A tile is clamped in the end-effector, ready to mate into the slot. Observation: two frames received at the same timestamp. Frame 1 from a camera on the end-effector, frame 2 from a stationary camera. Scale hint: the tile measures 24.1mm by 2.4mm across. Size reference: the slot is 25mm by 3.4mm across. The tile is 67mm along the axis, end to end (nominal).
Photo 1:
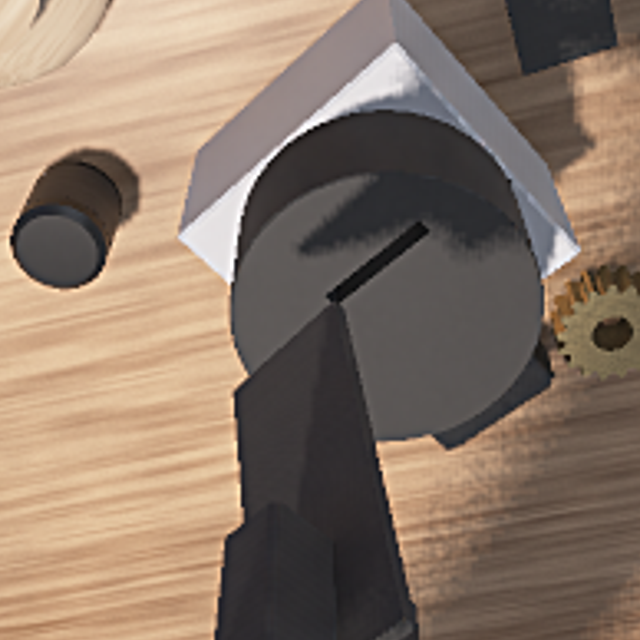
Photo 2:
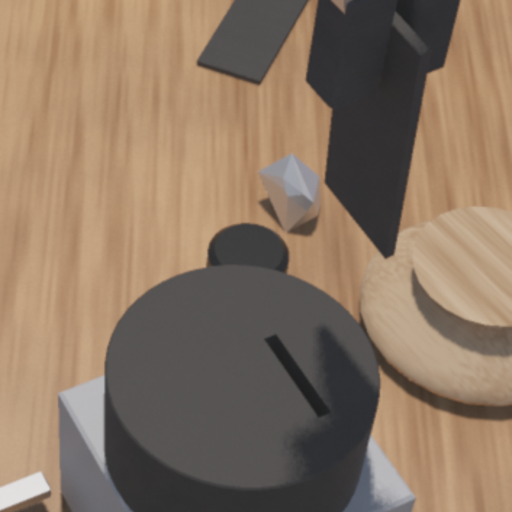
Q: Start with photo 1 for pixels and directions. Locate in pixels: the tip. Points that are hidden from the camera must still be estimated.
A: [287, 349]
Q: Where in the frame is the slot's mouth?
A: [376, 264]
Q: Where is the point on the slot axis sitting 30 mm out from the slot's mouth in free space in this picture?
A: [383, 347]
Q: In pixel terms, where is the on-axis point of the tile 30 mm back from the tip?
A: [304, 469]
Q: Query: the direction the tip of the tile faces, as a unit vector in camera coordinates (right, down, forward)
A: [-0.11, -0.59, 0.80]
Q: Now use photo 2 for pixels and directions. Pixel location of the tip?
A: [358, 218]
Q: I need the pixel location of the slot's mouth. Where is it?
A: [296, 375]
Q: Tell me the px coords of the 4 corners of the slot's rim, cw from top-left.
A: [263, 338], [276, 334], [331, 412], [318, 417]
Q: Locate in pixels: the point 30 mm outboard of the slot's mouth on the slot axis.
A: [311, 296]
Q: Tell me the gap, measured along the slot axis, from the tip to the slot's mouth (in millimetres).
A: 40 mm
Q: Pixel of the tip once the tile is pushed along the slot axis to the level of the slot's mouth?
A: [336, 327]
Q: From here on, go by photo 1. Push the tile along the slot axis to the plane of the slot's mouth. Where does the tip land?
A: [293, 236]
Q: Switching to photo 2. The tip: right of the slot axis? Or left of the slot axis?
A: right
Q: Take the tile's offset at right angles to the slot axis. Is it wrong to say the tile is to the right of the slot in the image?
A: No
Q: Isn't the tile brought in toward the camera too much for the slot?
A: No
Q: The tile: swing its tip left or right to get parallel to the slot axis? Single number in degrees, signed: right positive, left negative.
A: -2
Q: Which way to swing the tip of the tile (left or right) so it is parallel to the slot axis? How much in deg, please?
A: left, 2°
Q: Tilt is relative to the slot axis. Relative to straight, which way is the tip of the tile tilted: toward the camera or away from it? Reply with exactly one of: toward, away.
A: away
